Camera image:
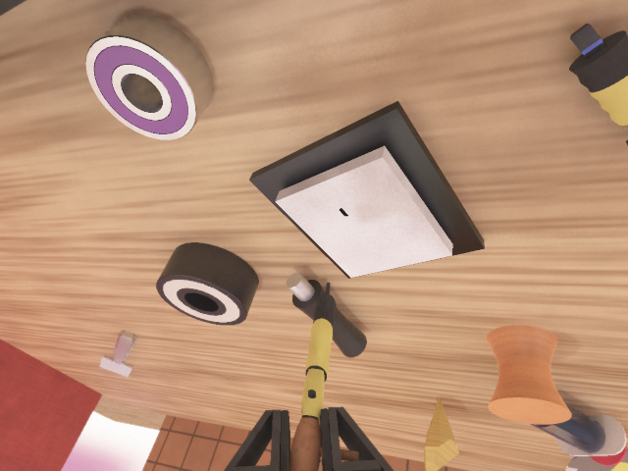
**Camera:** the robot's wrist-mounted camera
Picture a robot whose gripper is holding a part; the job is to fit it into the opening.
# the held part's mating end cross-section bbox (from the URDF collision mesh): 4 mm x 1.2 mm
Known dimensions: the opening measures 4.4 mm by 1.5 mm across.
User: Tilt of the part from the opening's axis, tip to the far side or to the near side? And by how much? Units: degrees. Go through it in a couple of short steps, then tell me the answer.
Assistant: Tip at x=328, y=286
30 mm back along its center line: x=314, y=384
If it were straight, that would be at x=304, y=387
The difference has a component of 4.2 px to the near side
At about 1.28 px/mm, that's 4.2 / 1.28 = 3.3 mm
Its rear end leans asin(3.3 / 30) = 6° that way, so its tip points to the far side
Answer: Far side, 6 degrees
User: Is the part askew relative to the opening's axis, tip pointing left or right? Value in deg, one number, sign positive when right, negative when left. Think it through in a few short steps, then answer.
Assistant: Tip at x=328, y=286
30 mm back along its center line: x=314, y=384
If it were straight, that would be at x=304, y=387
The difference has a component of 9.8 px right
At about 4.08 px/mm, that's 9.8 / 4.08 = 2.4 mm
Its rear end leans asin(2.4 / 30) = 5° that way, so its tip points left
Answer: -5
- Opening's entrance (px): x=343, y=212
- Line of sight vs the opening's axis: 48 degrees
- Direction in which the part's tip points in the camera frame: [0.13, -0.71, 0.69]
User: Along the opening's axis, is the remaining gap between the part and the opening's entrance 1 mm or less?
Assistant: No
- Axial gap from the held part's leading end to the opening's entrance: 28.8 mm
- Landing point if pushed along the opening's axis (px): x=345, y=214
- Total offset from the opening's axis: 1.3 mm
